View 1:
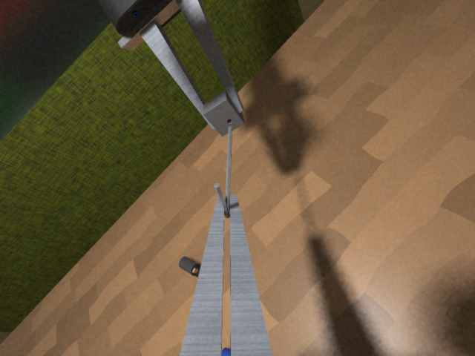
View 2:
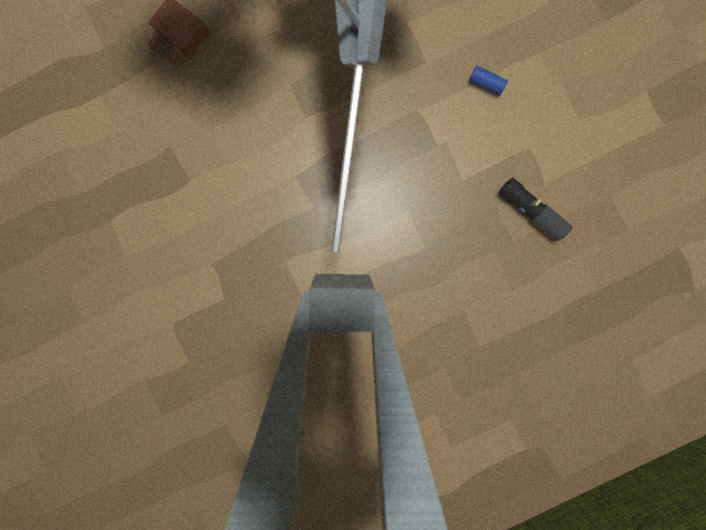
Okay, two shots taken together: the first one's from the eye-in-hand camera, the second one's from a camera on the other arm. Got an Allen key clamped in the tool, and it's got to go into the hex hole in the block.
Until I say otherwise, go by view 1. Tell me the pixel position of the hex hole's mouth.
[229, 121]
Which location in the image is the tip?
[230, 127]
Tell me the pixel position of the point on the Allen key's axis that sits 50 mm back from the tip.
[228, 174]
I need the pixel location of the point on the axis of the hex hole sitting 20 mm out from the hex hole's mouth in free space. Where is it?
[230, 135]
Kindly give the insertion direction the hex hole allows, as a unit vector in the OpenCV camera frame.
[-0.07, -0.71, 0.70]
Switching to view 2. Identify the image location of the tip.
[335, 252]
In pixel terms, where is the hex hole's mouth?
[336, 278]
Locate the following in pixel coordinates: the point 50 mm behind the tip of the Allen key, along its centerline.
[351, 122]
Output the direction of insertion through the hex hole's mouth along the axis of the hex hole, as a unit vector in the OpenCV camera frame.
[-0.03, 0.98, 0.18]
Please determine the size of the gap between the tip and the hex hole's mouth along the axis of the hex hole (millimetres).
10.8 mm
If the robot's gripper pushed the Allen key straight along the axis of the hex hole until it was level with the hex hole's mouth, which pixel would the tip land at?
[334, 278]
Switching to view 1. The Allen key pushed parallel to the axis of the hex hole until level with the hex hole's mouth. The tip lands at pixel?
[229, 120]
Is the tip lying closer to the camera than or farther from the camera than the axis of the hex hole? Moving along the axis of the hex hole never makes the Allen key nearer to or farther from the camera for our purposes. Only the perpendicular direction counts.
closer
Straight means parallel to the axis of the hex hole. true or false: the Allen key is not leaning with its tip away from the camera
true
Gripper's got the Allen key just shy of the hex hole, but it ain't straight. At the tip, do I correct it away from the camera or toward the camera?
Away
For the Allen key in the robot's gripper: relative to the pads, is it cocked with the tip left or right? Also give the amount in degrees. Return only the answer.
right, 1°
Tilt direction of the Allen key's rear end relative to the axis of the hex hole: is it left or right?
left
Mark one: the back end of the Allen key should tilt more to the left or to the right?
right
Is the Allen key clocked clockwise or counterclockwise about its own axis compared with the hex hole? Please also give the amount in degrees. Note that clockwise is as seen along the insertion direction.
Hard to tell from this view: somewhere between 50° clockwise and 9° counterclockwise. I'd look again from closer, or from another side.
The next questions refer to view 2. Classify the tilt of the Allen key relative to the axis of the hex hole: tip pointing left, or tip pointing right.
left
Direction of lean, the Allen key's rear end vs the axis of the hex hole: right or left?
right
